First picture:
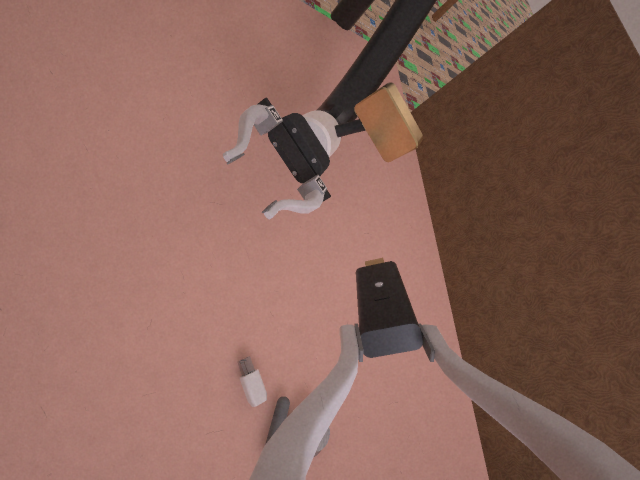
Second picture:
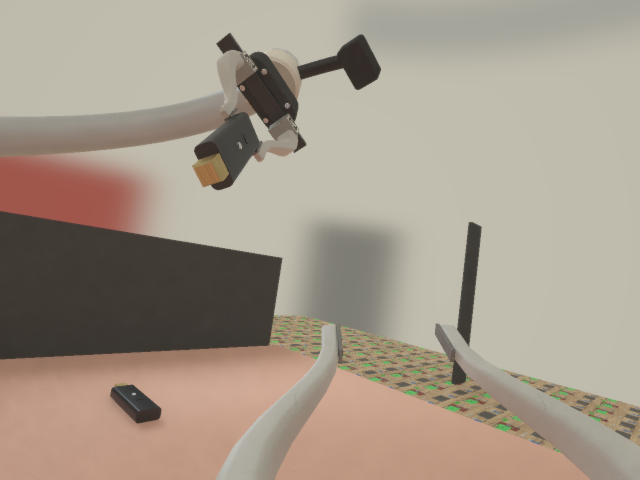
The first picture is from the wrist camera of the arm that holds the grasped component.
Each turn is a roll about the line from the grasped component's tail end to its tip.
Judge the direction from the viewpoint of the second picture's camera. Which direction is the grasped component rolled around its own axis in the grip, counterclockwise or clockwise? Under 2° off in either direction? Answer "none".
Clockwise
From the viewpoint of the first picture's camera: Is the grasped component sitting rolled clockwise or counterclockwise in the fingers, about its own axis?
Counterclockwise
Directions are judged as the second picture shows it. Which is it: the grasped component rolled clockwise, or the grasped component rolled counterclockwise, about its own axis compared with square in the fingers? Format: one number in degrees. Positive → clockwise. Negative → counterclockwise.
14
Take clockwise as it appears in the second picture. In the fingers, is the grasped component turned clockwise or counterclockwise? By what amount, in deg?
14° clockwise
